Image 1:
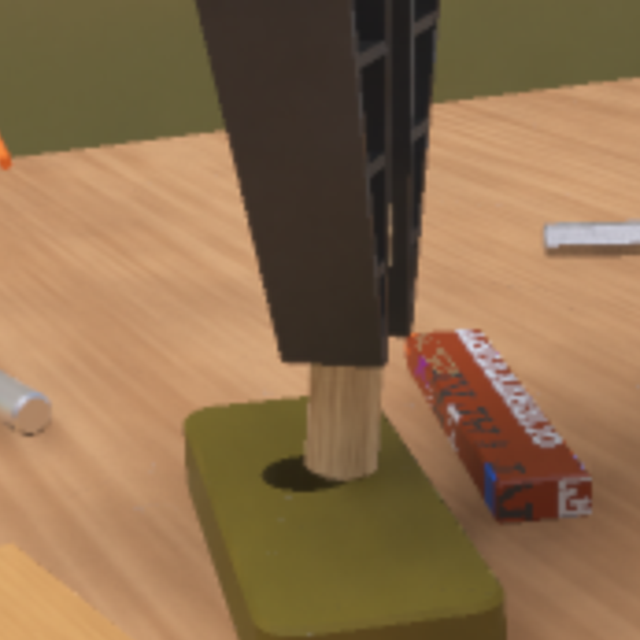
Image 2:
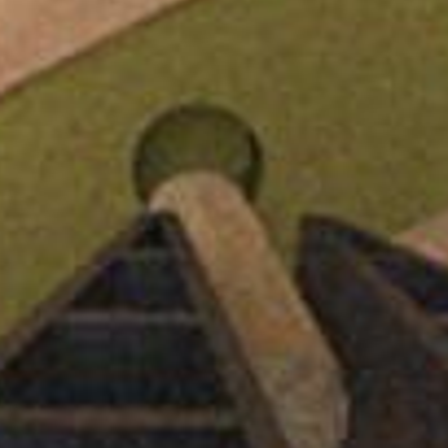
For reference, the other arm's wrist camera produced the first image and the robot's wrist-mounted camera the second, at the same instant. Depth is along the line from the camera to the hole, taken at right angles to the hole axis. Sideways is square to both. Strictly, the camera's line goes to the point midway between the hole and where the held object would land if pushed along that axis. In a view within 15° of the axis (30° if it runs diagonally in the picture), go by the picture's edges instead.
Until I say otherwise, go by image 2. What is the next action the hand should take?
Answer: Tilt the held object's tail end 5 degrees to the near side, pivoting on its tip. Move the held object 2.7 mm right and 5.0 mm to the near side. Then guide it straight in.
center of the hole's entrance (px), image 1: (308,472)
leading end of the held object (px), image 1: (341,468)
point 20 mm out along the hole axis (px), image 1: (303,356)
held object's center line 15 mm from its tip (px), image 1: (345,380)
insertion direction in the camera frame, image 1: [0.03, 0.97, 0.26]
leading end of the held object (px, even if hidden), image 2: (196,218)
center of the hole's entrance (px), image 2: (198,167)
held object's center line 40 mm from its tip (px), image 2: (270,393)
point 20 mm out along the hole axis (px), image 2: (223,216)
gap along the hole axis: 1.4 mm
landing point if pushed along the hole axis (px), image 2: (194,215)
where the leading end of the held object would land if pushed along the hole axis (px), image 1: (341,476)
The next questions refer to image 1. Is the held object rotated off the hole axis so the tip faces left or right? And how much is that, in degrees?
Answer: left, 5 degrees
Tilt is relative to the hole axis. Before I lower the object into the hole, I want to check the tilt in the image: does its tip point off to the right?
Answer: No
